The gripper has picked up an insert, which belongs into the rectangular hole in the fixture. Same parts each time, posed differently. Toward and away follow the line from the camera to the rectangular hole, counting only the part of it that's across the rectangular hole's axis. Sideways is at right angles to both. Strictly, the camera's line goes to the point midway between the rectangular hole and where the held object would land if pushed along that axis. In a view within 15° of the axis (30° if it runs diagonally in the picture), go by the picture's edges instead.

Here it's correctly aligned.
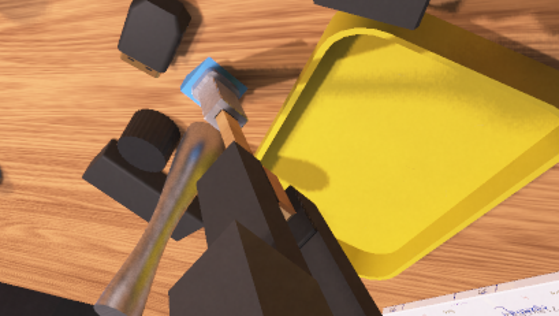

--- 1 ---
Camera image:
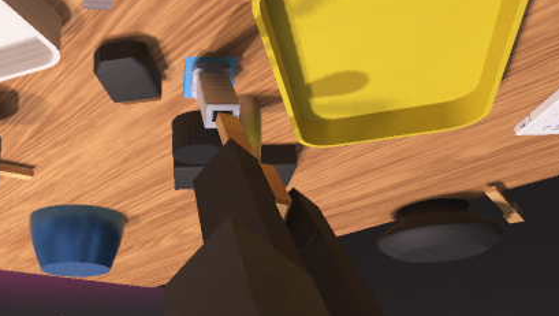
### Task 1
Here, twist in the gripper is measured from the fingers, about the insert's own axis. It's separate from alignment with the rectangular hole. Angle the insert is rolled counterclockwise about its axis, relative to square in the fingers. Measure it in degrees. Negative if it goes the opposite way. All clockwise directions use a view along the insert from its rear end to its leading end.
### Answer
26
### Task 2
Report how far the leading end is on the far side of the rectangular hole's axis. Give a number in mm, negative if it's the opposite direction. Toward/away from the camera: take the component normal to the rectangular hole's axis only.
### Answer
-2
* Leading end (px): (226, 119)
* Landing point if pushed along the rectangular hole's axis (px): (223, 110)
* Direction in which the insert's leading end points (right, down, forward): [0.00, -0.38, 0.93]

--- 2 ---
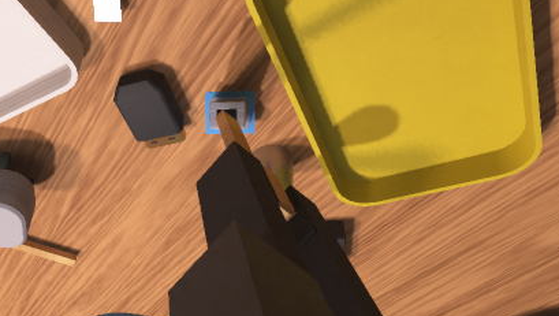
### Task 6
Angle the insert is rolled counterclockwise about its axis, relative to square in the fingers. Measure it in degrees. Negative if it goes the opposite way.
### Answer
0
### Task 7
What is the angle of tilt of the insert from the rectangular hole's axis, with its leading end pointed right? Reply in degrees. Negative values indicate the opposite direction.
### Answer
-8
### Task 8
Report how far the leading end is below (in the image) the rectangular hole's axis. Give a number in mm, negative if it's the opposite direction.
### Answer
2
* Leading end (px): (226, 119)
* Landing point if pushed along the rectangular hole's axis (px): (227, 118)
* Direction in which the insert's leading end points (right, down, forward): [0.00, -0.38, 0.93]

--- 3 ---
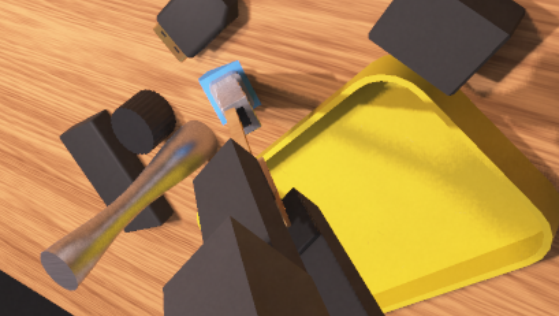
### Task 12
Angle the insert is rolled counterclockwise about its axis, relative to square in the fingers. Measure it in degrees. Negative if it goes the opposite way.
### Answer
-26
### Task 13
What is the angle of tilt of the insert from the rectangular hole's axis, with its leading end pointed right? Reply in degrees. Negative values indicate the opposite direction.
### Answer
0
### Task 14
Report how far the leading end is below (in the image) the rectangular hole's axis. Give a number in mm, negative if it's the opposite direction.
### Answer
0
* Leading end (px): (233, 118)
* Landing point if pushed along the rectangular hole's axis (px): (232, 117)
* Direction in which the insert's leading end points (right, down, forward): [0.03, -0.39, 0.92]

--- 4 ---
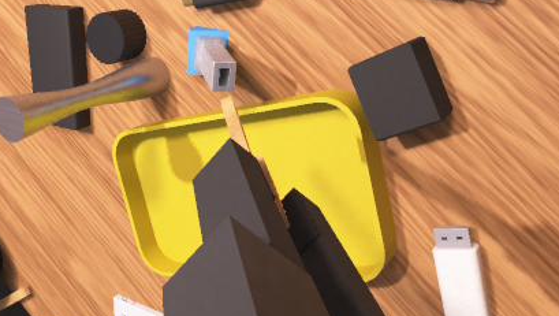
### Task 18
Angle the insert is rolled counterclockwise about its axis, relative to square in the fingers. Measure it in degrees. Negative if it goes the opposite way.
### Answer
-27
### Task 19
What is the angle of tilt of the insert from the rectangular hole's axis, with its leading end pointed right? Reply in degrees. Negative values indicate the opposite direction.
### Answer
4
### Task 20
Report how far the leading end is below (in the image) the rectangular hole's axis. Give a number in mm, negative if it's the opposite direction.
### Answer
-1
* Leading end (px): (229, 106)
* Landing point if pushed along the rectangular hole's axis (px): (210, 74)
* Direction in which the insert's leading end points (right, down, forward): [0.01, -0.44, 0.90]

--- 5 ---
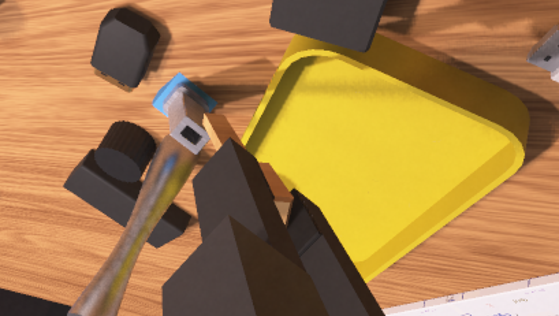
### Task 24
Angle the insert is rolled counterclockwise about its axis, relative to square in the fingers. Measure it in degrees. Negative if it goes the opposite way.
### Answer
31
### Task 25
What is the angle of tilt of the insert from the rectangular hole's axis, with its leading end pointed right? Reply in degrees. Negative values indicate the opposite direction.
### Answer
-4
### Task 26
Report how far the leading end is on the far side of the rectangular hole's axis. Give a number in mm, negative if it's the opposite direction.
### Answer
-6
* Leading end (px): (213, 118)
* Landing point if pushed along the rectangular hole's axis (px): (211, 114)
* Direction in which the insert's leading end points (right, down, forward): [-0.07, -0.38, 0.92]

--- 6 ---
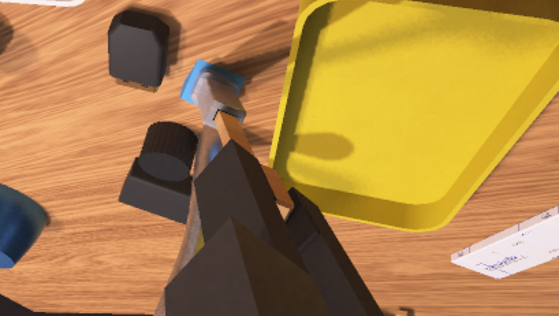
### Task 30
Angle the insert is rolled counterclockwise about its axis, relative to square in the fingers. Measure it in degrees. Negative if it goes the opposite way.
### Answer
16
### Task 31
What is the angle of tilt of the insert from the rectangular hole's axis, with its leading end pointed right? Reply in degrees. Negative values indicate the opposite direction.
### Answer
0
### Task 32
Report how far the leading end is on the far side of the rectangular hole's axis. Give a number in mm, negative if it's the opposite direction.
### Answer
0
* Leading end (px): (225, 118)
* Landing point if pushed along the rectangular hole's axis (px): (225, 118)
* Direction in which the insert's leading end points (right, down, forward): [0.00, -0.38, 0.92]

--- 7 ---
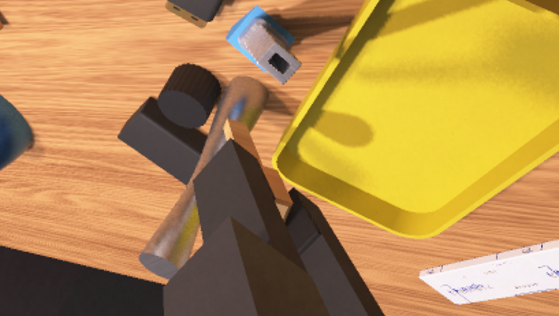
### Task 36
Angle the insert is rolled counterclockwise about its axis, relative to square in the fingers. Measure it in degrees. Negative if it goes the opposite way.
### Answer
21
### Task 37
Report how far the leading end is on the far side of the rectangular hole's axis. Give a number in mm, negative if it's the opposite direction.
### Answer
12
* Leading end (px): (234, 126)
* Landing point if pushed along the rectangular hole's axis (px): (233, 121)
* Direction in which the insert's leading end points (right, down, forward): [0.04, -0.35, 0.94]
